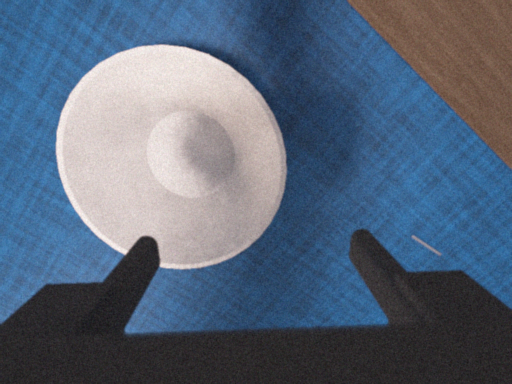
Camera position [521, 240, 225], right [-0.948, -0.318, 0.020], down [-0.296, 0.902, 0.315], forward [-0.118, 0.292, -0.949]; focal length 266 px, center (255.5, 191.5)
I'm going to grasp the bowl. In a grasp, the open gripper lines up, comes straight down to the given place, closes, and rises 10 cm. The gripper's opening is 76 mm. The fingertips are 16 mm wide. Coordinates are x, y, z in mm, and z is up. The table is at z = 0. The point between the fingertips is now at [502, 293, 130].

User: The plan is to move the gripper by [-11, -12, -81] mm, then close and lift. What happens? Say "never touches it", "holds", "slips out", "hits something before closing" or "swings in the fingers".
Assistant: swings in the fingers
